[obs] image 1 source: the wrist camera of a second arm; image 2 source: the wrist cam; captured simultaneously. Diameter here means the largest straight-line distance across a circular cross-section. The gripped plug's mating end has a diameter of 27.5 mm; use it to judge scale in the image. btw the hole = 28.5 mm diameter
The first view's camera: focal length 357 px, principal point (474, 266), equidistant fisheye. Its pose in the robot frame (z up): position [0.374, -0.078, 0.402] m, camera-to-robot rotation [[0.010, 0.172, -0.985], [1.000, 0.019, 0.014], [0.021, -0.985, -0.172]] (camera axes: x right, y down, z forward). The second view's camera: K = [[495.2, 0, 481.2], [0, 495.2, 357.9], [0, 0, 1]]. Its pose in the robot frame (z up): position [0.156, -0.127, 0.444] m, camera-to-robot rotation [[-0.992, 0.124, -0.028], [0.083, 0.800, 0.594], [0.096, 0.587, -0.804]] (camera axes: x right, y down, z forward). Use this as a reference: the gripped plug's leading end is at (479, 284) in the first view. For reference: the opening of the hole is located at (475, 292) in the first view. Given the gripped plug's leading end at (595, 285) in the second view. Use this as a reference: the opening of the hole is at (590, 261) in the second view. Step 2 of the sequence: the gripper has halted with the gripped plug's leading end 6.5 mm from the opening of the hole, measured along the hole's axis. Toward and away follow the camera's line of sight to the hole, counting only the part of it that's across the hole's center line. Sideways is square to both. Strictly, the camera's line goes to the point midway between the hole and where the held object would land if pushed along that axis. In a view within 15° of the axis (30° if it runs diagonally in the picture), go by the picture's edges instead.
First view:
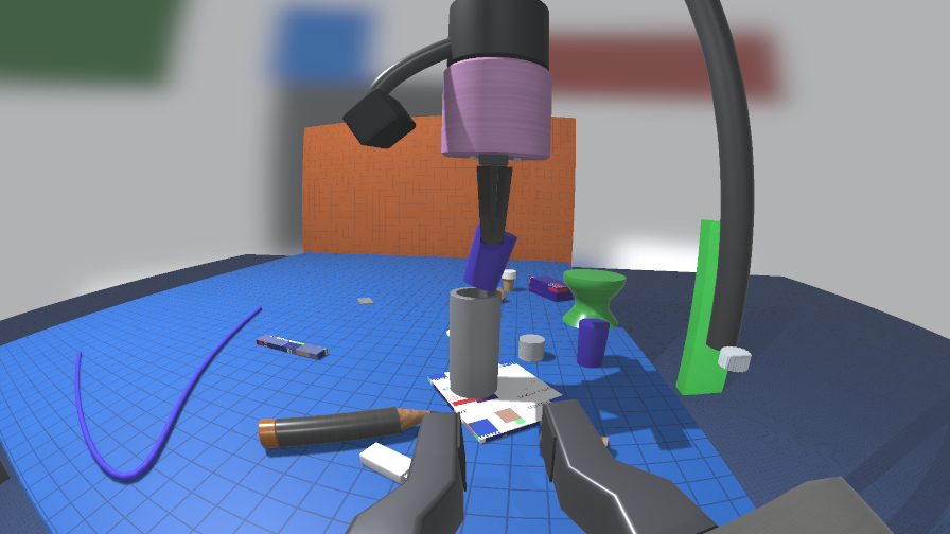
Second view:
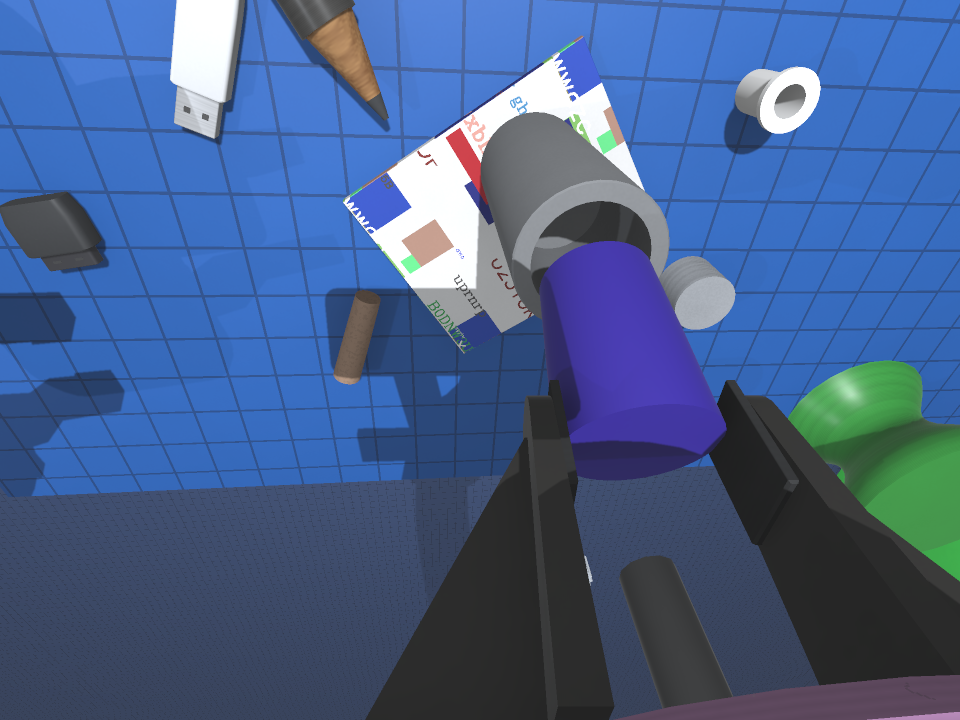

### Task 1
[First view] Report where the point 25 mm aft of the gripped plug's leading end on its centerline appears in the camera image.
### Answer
(490, 251)

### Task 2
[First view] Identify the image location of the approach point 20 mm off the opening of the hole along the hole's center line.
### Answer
(476, 265)

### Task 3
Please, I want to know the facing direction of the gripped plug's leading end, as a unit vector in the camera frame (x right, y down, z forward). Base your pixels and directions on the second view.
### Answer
[-0.06, -0.80, 0.60]

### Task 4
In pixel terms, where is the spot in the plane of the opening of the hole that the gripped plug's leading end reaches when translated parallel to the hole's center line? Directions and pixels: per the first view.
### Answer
(479, 292)

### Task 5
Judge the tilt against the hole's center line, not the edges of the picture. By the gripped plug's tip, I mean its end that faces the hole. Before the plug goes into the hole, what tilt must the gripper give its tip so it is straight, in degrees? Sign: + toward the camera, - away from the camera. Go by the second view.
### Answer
-13°

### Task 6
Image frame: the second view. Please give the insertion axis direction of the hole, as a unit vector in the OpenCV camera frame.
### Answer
[-0.10, -0.59, 0.80]

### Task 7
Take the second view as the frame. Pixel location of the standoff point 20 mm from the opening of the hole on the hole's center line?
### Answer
(618, 304)

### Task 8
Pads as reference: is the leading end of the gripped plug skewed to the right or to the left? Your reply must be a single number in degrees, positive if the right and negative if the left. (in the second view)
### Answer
-3

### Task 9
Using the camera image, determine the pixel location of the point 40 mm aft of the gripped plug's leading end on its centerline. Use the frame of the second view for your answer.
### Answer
(638, 446)

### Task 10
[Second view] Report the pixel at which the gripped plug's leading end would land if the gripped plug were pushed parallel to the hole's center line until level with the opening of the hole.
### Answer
(587, 272)

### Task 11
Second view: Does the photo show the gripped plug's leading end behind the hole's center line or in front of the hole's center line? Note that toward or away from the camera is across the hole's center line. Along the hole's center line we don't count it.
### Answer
behind

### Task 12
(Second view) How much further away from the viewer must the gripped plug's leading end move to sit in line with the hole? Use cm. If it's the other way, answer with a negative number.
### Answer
-0.19

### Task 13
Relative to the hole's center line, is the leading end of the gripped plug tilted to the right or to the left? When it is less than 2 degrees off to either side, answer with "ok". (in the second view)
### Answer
right

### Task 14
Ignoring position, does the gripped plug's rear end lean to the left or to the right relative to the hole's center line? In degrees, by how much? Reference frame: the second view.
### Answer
left, 11 degrees

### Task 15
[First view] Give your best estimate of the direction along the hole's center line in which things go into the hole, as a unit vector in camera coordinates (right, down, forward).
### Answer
[-0.02, 0.98, 0.17]

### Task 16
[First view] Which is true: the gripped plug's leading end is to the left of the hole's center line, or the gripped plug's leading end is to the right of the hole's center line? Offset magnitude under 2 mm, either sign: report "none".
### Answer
right

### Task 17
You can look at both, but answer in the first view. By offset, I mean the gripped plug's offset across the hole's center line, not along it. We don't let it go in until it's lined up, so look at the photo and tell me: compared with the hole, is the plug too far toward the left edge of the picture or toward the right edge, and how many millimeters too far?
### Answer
Toward the right edge, 2.5 mm
